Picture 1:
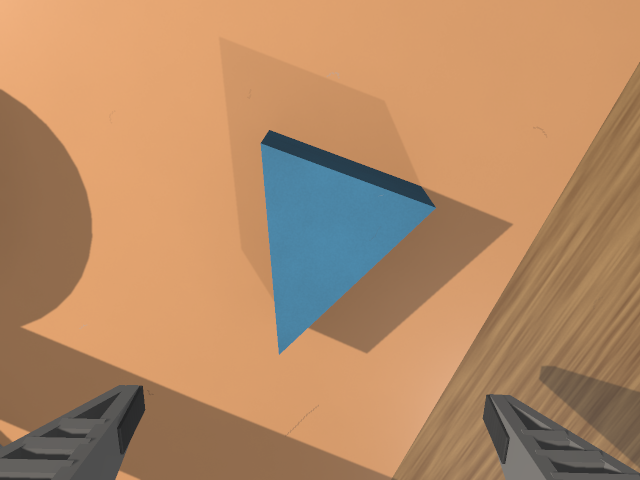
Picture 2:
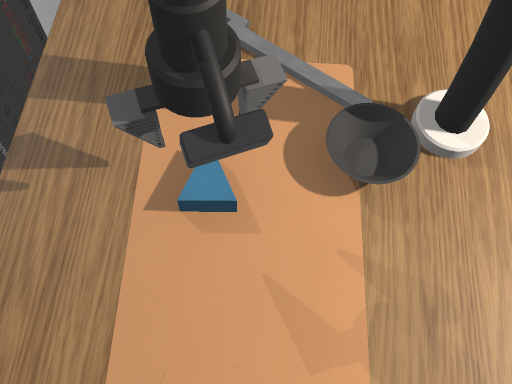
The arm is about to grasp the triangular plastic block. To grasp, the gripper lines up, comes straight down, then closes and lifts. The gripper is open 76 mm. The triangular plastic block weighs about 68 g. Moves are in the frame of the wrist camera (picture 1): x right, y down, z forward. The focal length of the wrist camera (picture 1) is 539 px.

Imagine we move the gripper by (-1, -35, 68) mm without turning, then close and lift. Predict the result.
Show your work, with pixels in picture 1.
Open fingertips: (206, 241) and (423, 247)
Their height above the table: 35 mm
Way in: clear.
Between the pads: nothing. They close 4 mm short of it.
Answer: The fingers miss it, and close on air.
